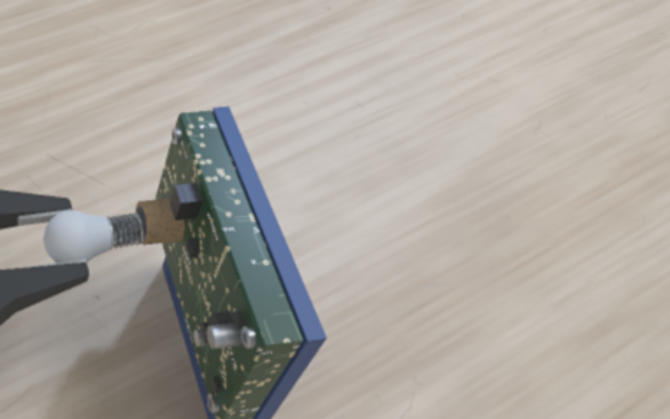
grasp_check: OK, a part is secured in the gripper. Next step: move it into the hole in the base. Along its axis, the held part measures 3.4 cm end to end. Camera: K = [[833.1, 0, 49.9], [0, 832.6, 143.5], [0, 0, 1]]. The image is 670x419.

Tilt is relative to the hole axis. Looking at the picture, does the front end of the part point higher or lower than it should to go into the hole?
higher
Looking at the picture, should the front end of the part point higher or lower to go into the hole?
lower
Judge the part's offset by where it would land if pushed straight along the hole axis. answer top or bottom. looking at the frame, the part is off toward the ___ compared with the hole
bottom
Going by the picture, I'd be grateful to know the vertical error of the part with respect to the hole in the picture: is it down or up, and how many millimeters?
Down, 1.8 mm
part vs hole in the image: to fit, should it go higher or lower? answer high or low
high
